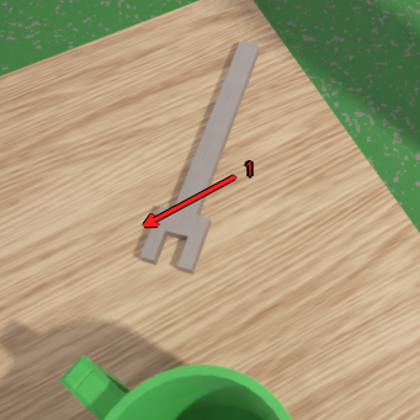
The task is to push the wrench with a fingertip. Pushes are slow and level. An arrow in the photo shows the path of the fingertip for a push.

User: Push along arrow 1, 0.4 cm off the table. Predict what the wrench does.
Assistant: It slides, and turns clockwise by about 20° (seen from above).
